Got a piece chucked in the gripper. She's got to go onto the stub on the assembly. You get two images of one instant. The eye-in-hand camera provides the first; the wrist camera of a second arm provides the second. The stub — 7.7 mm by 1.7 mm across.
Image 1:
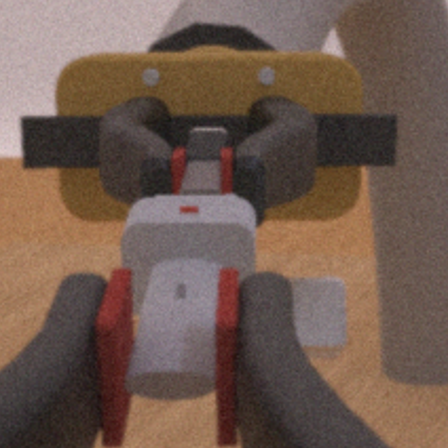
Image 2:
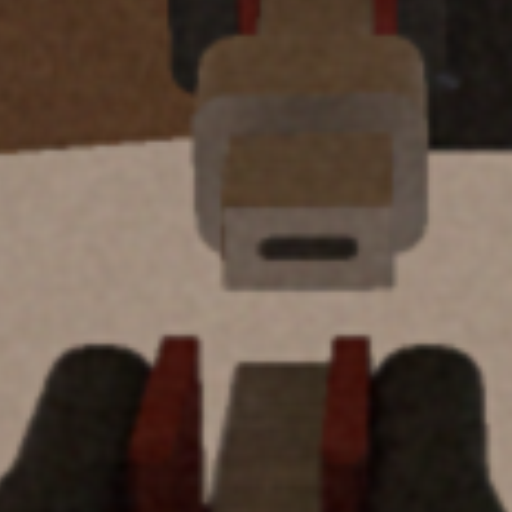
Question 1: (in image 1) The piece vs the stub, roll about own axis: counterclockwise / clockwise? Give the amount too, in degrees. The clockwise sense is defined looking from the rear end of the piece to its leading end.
0°
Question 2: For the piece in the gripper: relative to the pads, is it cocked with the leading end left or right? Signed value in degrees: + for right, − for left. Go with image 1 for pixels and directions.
0
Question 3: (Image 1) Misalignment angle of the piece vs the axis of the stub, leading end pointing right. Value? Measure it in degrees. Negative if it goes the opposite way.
1
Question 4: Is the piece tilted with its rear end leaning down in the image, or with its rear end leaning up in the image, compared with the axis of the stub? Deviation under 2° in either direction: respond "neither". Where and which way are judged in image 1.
down
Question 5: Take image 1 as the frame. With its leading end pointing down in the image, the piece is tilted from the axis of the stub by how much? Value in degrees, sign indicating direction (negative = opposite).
-8
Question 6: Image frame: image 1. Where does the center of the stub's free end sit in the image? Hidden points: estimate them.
(199, 193)
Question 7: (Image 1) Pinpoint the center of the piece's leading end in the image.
(196, 217)
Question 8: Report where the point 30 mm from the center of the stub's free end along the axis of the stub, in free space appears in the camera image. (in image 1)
(196, 217)
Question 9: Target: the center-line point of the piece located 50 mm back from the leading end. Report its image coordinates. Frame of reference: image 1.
(179, 325)
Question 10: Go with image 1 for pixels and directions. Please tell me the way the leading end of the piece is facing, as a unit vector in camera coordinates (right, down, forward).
[0.01, -0.38, 0.93]
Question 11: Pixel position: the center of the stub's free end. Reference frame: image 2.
(289, 373)
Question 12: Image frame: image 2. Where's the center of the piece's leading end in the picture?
(308, 248)
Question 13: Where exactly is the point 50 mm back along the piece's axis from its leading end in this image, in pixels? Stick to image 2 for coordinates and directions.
(315, 26)
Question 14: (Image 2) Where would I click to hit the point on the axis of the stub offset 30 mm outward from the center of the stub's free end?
(307, 246)
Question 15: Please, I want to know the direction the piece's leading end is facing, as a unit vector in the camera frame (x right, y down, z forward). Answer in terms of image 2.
[0.02, 0.50, -0.86]
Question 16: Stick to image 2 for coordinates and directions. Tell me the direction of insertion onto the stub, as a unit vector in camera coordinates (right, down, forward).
[0.00, 0.38, -0.92]
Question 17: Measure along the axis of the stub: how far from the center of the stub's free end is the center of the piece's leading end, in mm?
29.4 mm
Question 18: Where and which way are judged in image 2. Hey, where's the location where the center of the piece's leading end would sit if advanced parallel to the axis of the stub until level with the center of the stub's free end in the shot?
(290, 372)
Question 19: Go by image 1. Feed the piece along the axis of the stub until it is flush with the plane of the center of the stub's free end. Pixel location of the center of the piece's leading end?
(200, 194)
